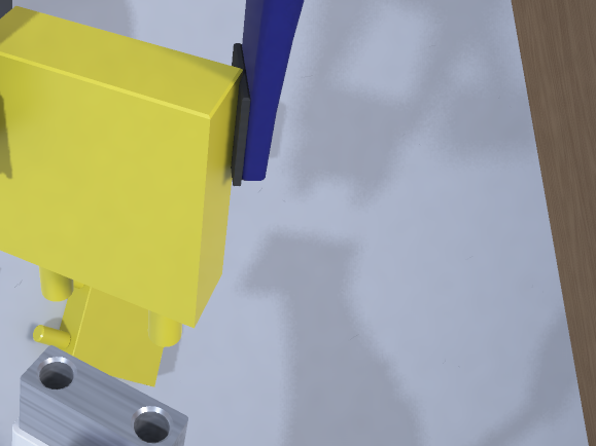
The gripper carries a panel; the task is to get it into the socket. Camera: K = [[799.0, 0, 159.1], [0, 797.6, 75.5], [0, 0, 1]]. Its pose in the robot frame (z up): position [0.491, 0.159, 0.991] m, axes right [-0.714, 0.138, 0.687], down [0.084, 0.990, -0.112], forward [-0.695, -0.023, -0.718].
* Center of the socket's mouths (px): (103, 397)
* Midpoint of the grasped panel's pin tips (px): (109, 311)
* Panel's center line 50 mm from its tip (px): (105, 120)
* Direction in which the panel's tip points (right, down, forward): [-0.02, 0.81, 0.59]
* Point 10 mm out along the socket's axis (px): (106, 365)
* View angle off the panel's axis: 37 degrees
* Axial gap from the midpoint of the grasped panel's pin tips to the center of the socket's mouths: 25.1 mm
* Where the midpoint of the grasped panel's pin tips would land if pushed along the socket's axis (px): (102, 397)
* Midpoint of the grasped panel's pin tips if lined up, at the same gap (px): (111, 312)

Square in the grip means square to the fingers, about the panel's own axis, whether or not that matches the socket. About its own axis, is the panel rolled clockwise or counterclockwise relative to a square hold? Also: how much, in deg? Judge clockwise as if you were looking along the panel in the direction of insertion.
Clockwise, 26 degrees

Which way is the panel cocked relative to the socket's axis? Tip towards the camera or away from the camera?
Away

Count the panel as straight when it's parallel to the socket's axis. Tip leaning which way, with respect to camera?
Away from the camera.

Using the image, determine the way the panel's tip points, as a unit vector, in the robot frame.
[-0.33, 0.78, -0.53]

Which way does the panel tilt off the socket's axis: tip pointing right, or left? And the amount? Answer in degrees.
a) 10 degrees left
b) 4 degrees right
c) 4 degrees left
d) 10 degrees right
b

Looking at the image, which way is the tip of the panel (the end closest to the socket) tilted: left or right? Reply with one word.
right

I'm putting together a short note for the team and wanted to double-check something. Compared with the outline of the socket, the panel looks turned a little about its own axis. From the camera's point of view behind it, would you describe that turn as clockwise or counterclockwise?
Counterclockwise

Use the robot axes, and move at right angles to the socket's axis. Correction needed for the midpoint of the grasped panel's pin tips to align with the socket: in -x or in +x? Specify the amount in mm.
-x, 0.1 mm
